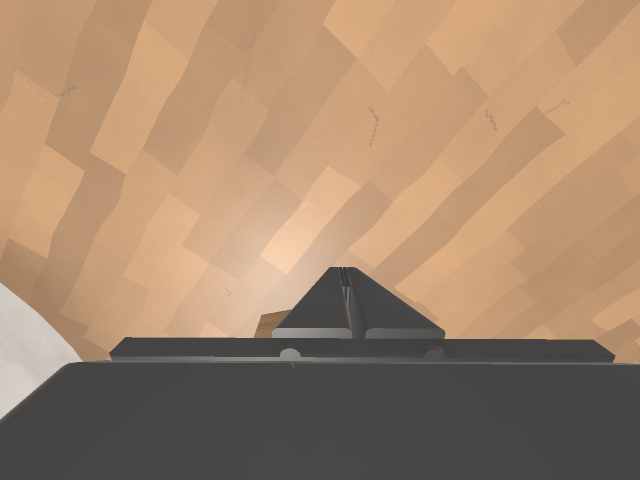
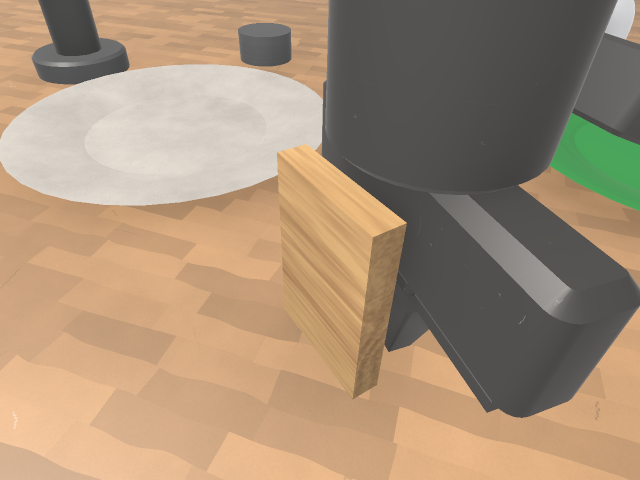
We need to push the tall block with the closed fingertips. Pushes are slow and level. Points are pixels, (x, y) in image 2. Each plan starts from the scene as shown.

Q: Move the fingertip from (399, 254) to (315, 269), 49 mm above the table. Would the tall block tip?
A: Yes

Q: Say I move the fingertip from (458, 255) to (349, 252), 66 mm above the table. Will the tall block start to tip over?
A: Yes.
